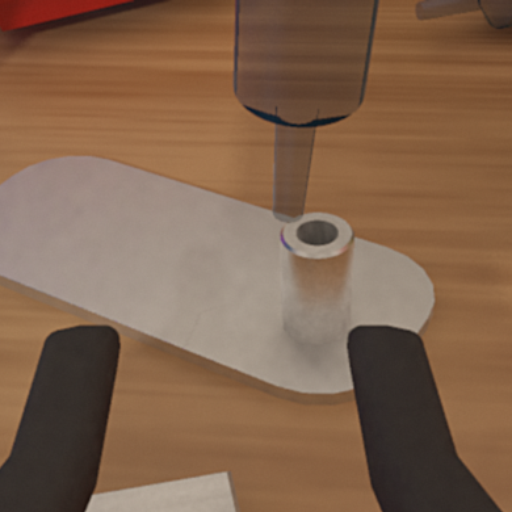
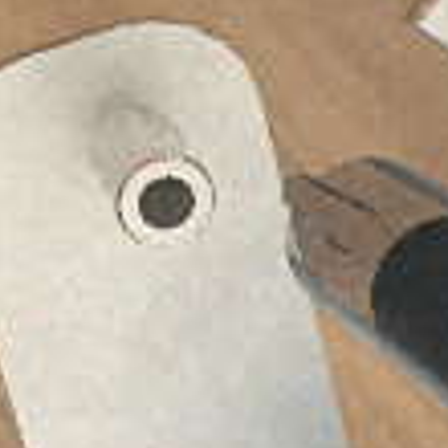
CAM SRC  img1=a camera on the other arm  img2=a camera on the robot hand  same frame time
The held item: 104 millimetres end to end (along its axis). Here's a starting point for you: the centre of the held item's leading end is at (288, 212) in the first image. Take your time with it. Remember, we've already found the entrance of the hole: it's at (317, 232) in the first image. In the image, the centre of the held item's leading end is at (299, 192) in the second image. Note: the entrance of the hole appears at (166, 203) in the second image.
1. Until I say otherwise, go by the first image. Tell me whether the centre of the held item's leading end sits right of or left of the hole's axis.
left
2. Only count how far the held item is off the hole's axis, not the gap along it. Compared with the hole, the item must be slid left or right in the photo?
Right
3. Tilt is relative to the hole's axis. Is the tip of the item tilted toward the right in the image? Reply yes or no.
no
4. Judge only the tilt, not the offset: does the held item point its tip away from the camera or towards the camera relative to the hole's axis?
away
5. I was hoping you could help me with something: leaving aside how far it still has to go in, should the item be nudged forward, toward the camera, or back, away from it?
back
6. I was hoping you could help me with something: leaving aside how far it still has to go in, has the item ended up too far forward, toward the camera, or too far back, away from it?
forward
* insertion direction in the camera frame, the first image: [0.05, 0.74, 0.67]
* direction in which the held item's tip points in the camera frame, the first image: [-0.02, 0.64, 0.77]
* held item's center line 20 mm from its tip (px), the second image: (376, 243)
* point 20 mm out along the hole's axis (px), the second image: (214, 284)
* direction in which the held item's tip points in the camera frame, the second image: [-0.03, -0.23, 0.97]
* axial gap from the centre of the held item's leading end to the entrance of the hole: 10.5 mm
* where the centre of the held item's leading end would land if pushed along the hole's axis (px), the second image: (269, 153)
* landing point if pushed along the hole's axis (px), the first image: (288, 282)
